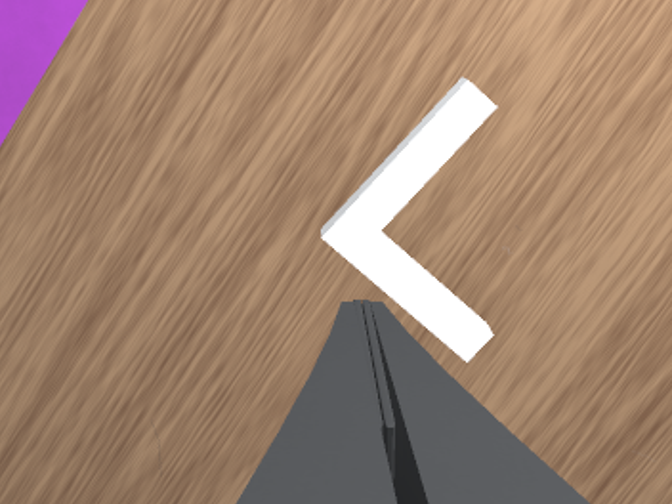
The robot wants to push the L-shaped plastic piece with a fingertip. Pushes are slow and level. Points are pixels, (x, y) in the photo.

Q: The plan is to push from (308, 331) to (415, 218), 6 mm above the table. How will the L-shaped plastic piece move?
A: It slides along with almost no turn.
